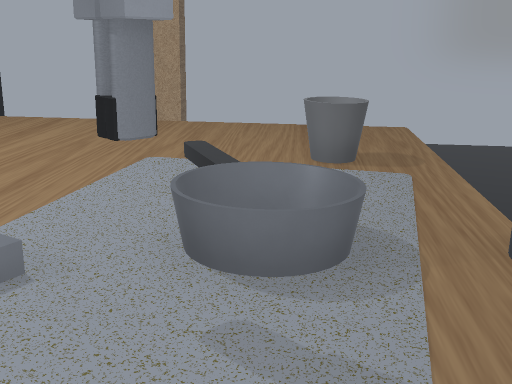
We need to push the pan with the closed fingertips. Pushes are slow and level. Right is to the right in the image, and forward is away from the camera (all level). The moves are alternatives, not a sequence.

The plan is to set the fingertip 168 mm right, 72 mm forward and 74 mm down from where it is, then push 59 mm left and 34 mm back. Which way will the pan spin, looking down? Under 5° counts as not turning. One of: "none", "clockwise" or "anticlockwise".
clockwise

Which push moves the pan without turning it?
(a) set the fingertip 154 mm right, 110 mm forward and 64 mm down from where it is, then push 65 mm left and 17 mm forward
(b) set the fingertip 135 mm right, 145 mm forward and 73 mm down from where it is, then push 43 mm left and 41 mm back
(b)

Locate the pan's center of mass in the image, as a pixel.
[261, 217]
